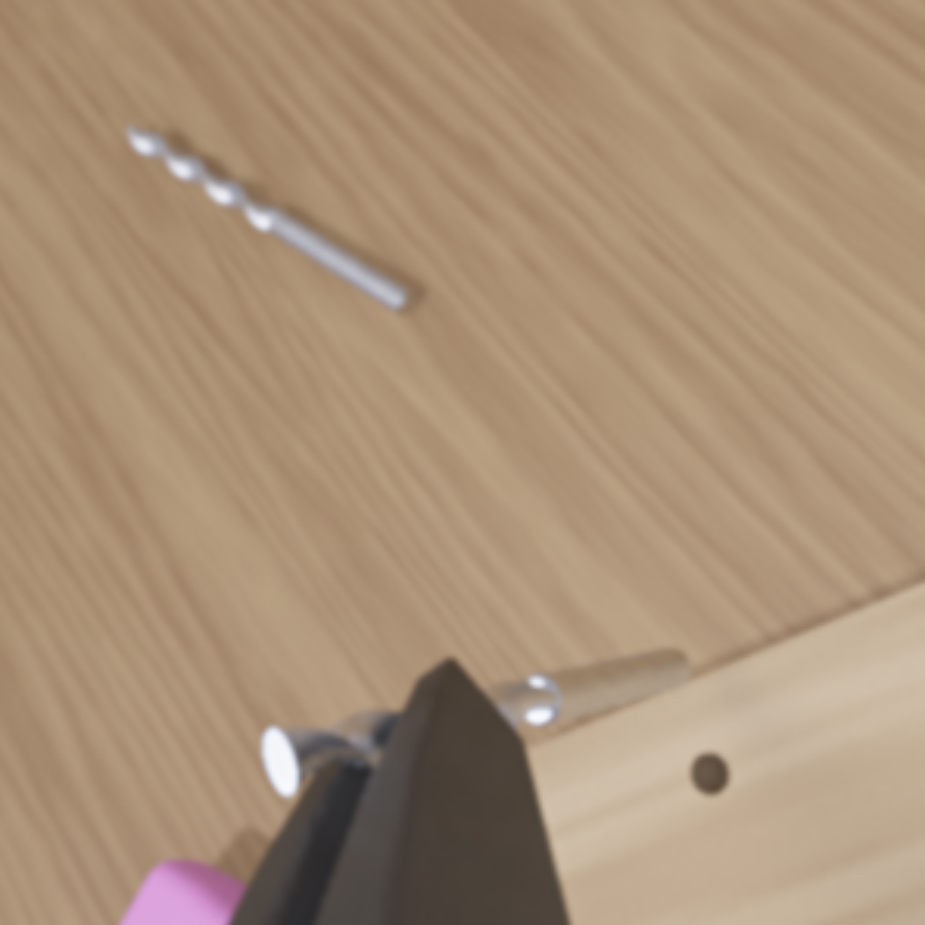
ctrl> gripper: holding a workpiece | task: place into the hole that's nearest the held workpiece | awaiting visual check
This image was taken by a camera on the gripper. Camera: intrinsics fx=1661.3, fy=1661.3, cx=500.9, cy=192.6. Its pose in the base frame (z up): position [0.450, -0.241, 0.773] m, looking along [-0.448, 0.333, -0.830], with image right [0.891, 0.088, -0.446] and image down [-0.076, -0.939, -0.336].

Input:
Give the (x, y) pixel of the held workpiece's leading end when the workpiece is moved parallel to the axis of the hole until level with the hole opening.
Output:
(702, 668)
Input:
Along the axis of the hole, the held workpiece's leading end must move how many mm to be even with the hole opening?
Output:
8.1 mm
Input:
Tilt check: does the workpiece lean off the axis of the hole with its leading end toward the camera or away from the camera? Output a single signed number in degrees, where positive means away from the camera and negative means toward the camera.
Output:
-4
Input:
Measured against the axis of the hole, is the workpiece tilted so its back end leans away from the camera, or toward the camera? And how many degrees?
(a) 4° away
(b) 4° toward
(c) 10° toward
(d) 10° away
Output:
a
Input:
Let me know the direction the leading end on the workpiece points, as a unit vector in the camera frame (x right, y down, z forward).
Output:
[0.47, 0.16, 0.87]
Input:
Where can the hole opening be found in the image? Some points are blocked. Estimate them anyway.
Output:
(709, 773)
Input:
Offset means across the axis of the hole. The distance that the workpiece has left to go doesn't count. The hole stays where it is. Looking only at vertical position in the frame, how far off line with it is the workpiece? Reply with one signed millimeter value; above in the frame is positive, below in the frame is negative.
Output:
+9.1 mm
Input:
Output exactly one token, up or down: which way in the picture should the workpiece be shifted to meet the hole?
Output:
down
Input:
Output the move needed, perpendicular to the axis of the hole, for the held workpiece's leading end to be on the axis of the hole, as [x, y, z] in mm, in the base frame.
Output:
[0.9, -9.1, -0.8]
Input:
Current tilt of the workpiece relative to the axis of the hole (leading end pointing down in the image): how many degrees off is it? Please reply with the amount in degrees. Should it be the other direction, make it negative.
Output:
-5
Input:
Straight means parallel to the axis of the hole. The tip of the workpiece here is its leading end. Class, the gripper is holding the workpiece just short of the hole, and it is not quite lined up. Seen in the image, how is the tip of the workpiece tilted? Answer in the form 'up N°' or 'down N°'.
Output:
up 5°
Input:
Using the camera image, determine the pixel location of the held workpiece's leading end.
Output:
(673, 667)
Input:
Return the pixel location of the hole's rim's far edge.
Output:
(689, 775)
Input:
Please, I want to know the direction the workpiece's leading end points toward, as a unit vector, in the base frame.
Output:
[0.02, 0.18, -0.98]
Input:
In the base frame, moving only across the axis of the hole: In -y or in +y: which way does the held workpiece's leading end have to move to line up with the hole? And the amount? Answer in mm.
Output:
-y, 9.1 mm
